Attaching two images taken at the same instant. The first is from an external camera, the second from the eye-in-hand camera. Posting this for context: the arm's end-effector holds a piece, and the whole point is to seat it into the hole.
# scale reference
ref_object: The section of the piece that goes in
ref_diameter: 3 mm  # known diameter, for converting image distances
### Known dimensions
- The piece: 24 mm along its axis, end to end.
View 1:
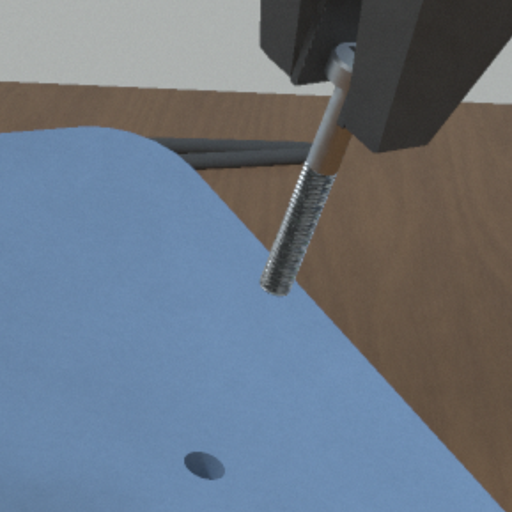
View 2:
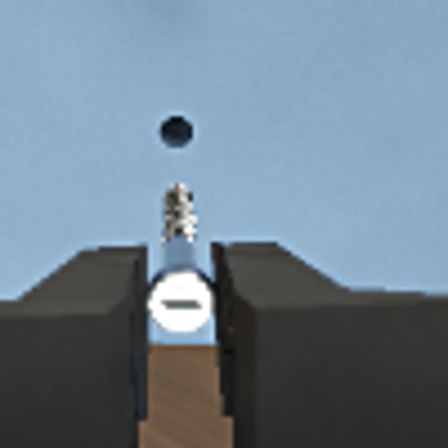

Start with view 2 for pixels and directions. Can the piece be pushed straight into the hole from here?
Yes. It's lined up and straight, so guide it straight in.
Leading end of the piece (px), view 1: (274, 287)
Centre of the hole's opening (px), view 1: (204, 465)
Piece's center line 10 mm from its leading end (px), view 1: (310, 195)
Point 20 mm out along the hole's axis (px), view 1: (271, 292)
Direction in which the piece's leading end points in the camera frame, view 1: [-0.30, 0.83, 0.46]
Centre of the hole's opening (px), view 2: (176, 132)
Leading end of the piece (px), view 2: (178, 197)
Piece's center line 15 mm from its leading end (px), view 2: (180, 258)
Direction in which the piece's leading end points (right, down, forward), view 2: [-0.01, -0.36, 0.93]
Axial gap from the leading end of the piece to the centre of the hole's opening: 0.0206 m
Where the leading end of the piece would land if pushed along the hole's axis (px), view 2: (176, 132)
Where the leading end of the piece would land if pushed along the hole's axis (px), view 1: (204, 465)
